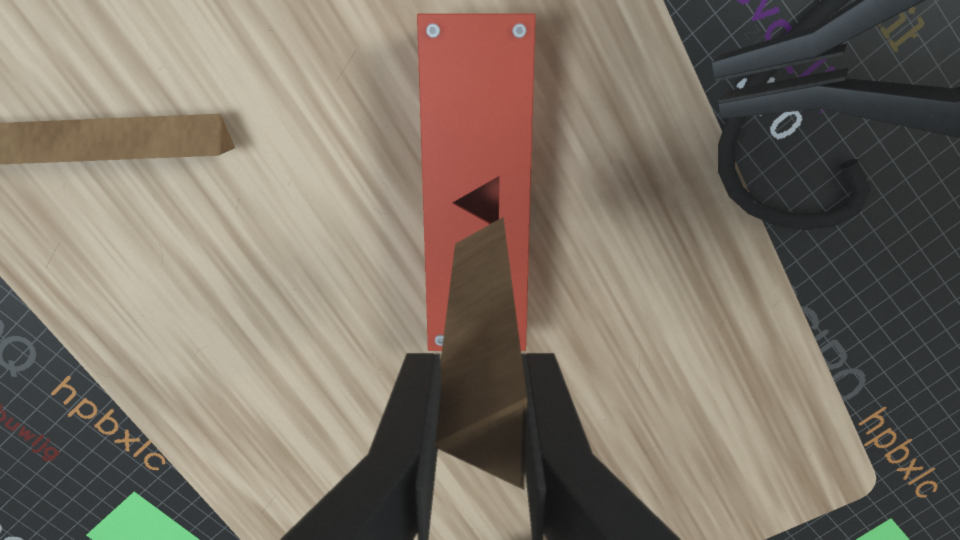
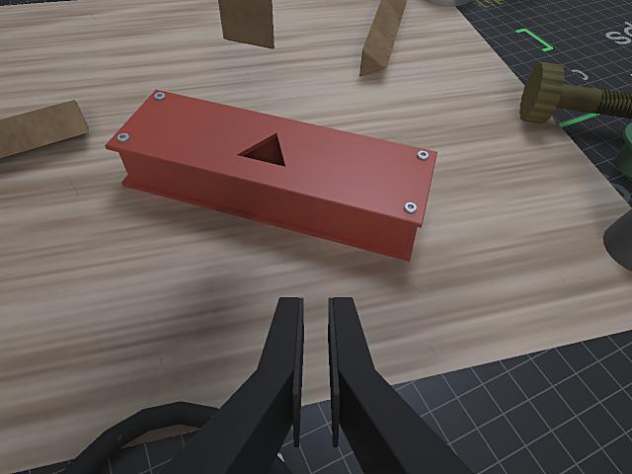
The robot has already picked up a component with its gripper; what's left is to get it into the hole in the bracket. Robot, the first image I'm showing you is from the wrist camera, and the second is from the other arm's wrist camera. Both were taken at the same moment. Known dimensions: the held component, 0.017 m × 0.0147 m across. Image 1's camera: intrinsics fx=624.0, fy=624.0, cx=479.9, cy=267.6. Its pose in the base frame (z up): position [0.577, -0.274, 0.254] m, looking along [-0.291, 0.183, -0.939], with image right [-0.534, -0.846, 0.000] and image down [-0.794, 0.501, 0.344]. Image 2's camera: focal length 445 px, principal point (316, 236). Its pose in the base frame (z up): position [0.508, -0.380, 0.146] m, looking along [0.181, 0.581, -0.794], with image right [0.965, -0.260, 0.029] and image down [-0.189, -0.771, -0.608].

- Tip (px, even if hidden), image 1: (487, 242)
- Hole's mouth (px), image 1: (483, 202)
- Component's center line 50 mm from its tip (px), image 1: (489, 309)
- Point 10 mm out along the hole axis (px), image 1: (483, 209)
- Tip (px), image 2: (254, 37)
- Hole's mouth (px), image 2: (266, 151)
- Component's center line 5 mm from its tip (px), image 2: (253, 22)
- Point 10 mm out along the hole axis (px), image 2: (264, 131)
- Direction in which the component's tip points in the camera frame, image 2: [-0.03, 0.61, 0.79]
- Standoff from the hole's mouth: 47.9 mm
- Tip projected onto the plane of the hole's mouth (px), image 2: (264, 152)
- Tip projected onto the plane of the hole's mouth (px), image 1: (485, 204)

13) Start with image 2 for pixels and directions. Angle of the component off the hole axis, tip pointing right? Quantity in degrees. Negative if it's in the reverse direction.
0

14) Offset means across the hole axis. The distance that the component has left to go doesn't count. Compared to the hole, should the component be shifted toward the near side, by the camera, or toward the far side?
Toward the far side, 0.6 mm.

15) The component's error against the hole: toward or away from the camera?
Toward

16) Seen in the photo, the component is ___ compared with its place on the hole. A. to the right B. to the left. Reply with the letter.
B

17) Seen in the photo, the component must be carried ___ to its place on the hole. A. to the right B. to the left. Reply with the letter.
A

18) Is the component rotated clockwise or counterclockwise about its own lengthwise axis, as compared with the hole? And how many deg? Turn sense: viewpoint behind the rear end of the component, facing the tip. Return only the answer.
0°
